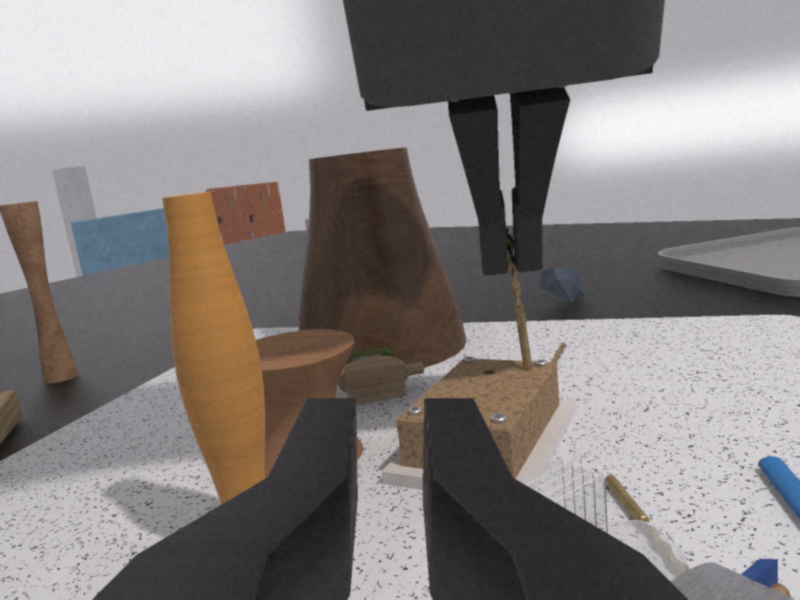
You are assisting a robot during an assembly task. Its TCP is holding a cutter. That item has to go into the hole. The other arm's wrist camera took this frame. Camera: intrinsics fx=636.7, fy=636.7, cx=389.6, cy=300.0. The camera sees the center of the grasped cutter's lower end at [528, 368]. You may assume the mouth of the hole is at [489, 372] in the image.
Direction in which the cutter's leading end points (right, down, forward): [0.17, 0.98, 0.08]
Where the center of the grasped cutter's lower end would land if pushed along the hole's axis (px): [528, 369]
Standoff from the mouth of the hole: 0.4 mm

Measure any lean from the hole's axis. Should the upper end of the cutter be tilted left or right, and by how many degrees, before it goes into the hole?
Right, 3.9 degrees

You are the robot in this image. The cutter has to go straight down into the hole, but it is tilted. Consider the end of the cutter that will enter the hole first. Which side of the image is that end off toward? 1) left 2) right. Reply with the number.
2

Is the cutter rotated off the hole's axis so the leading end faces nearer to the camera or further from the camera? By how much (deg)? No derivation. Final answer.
Nearer, 7.3 degrees

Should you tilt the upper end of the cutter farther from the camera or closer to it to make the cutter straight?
closer
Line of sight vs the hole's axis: 70.1 degrees
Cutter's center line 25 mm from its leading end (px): [519, 310]
